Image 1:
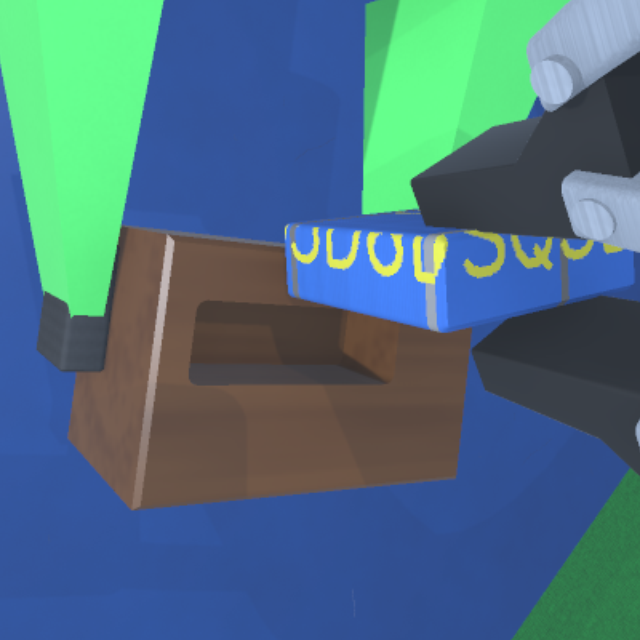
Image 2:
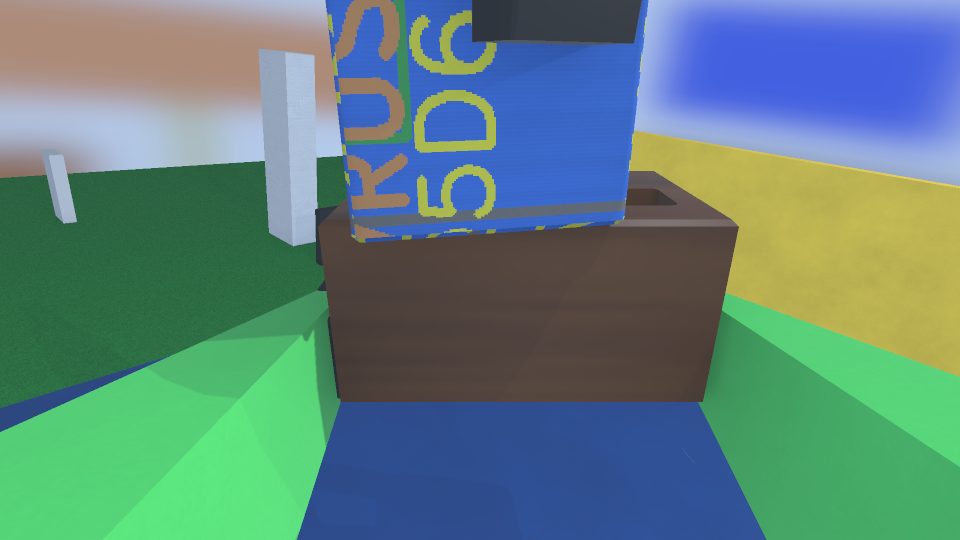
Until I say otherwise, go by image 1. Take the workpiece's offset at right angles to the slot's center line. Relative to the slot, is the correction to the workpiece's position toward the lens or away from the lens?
Toward the lens
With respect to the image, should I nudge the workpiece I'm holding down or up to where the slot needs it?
down
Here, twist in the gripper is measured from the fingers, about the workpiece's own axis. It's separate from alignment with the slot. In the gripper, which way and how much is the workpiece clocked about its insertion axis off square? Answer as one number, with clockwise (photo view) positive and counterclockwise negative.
22.5°
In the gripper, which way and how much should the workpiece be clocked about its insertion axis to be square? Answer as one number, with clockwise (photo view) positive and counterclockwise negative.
-22.5°
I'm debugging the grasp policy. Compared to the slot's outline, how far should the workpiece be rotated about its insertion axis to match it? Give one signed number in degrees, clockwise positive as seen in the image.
11.6°
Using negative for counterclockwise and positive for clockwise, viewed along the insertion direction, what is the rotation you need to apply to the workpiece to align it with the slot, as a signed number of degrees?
+11.6°
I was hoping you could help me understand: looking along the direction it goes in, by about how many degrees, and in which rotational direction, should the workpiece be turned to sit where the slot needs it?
11.6° clockwise
